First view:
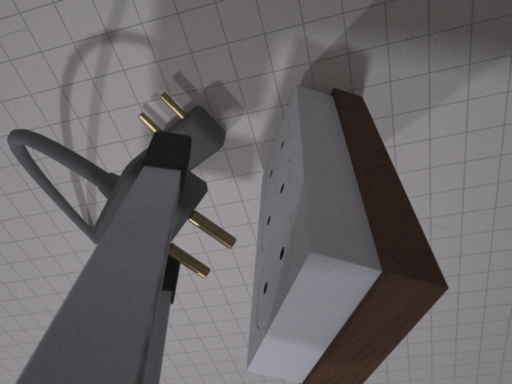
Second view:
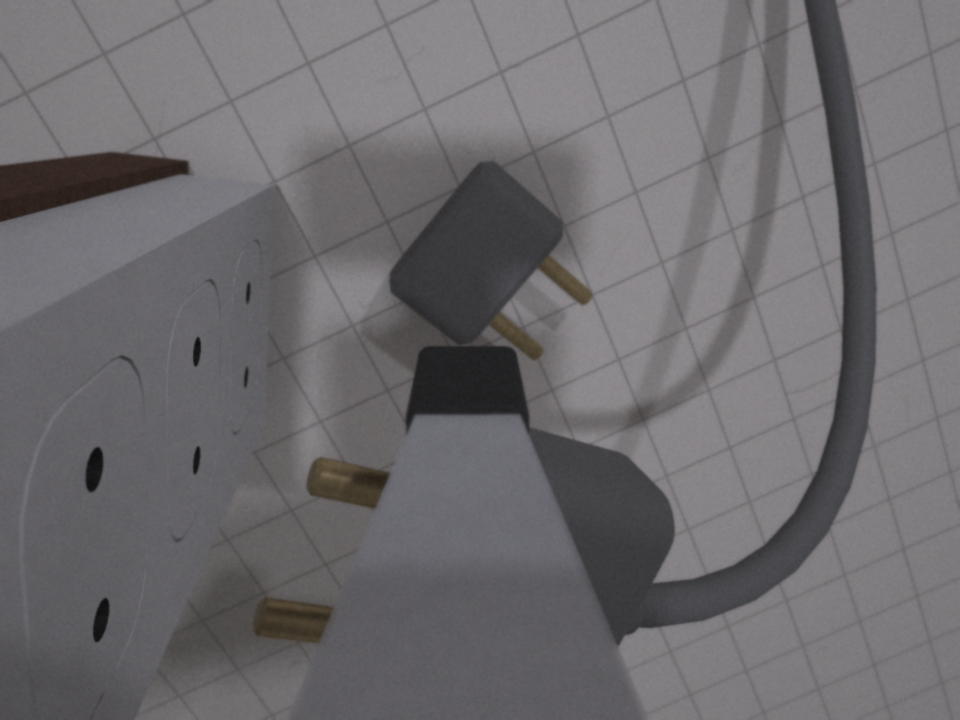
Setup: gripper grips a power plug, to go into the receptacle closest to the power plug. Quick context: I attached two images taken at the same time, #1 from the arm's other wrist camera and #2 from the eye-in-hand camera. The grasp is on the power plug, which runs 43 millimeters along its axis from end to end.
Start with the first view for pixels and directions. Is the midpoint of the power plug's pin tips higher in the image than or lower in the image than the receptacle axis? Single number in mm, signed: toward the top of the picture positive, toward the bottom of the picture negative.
-0.7

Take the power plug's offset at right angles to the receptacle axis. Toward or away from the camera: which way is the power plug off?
Away from the camera

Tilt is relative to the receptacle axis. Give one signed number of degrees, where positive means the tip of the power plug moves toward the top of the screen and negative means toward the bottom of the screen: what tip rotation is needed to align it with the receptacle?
19

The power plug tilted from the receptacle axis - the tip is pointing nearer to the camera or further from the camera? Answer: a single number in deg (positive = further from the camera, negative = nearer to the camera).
3

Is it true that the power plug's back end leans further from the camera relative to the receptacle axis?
No
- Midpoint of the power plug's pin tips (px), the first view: (220, 259)
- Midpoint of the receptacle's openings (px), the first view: (273, 271)
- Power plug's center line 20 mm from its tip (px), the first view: (173, 228)
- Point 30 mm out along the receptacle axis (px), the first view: (193, 250)
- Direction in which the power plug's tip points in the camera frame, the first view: [0.81, 0.58, 0.10]
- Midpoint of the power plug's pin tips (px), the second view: (283, 547)
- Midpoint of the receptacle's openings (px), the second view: (98, 547)
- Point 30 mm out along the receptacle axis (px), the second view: (374, 560)
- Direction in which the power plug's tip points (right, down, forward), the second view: [-0.88, -0.27, -0.40]
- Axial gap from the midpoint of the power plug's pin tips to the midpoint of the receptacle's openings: 19.8 mm
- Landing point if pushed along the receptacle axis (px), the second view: (98, 538)
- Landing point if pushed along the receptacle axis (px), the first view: (272, 273)

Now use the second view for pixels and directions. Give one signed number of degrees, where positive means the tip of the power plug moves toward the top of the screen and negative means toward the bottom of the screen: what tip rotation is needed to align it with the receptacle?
-7

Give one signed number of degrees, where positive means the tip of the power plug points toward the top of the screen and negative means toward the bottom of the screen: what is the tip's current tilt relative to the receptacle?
7

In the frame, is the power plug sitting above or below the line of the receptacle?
Above

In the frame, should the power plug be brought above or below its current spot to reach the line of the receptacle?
Below

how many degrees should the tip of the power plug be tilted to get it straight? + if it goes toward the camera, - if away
-18°
